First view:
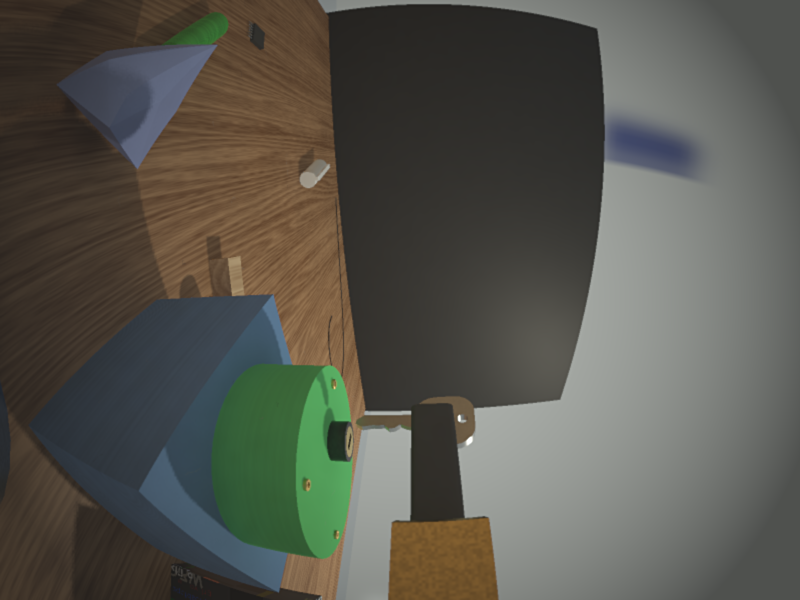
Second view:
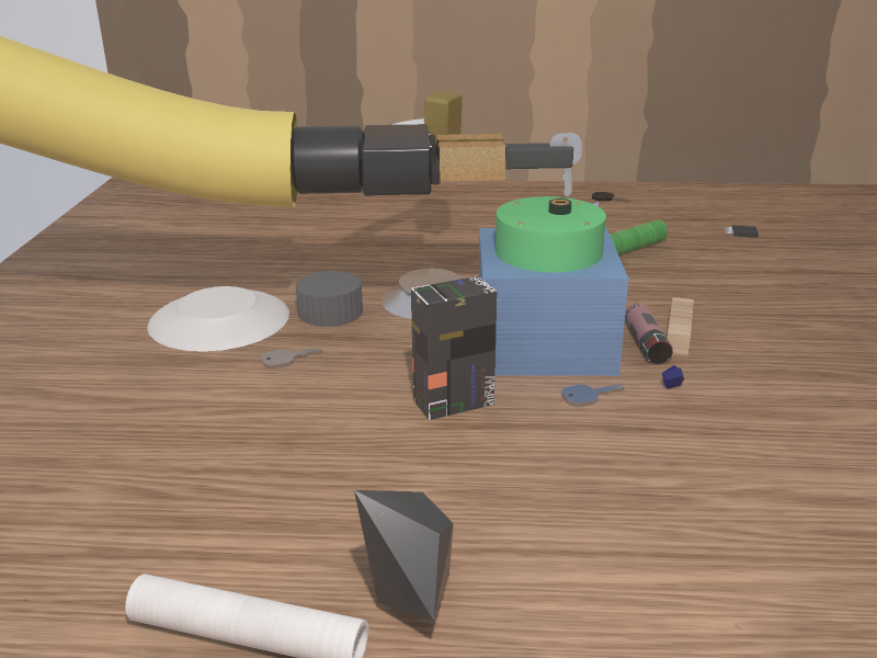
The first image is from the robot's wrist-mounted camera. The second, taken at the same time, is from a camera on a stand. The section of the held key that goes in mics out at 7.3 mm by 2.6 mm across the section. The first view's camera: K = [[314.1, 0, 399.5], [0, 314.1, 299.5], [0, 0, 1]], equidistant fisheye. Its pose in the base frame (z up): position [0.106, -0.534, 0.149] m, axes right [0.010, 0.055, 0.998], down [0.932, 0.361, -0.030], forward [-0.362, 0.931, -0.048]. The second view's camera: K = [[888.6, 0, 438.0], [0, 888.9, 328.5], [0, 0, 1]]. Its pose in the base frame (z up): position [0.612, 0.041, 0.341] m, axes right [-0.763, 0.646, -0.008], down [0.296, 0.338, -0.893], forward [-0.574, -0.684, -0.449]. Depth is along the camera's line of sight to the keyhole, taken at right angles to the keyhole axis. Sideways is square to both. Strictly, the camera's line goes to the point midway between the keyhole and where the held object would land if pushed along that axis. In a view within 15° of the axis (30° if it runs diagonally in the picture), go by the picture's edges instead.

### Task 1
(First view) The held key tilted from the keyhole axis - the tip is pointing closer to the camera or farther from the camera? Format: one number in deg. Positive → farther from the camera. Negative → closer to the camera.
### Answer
+8
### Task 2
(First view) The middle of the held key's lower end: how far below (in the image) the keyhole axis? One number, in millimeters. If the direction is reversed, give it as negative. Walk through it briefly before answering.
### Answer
Tip at [356, 423], keyhole at [349, 441]
Gap along the axis ≈ 3.2 mm
Pushed straight in, it lands at [349, 423]
Its miss has a component of 18.3 px up in the image
Scale that way ≈ 2.32 px/mm
Offset = 18.3 / 2.32 = 7.9 mm
Final answer: -7.9
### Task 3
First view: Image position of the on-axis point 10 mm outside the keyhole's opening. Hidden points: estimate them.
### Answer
[373, 442]
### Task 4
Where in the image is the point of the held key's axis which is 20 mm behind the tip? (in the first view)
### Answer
[404, 423]
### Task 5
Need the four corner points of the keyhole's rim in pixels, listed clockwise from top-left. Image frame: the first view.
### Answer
[350, 432], [351, 436], [348, 451], [347, 446]
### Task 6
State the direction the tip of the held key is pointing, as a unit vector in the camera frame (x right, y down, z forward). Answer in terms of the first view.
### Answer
[-0.98, 0.09, 0.17]
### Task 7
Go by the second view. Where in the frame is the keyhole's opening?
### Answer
[560, 202]
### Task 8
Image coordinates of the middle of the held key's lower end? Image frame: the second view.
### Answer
[567, 195]
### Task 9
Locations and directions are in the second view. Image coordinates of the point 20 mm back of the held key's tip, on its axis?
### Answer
[566, 170]
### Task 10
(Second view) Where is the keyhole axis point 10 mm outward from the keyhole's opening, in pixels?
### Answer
[561, 189]
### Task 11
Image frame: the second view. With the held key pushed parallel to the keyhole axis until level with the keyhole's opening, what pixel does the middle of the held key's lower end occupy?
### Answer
[566, 199]
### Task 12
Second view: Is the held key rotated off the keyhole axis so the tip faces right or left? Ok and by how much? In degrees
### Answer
5 degrees right
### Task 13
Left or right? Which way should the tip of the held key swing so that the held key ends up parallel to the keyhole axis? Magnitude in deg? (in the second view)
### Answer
5 degrees left
